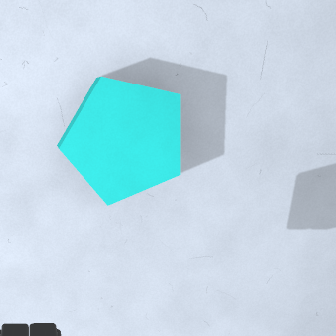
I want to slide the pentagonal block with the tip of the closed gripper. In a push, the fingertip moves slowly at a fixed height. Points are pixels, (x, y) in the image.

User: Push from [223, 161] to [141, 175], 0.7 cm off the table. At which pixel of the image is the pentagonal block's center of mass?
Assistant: [122, 140]

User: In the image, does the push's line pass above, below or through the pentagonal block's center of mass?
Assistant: Below it

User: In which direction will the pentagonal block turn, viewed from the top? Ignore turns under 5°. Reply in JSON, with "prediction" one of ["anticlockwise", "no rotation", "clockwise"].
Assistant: {"prediction": "clockwise"}
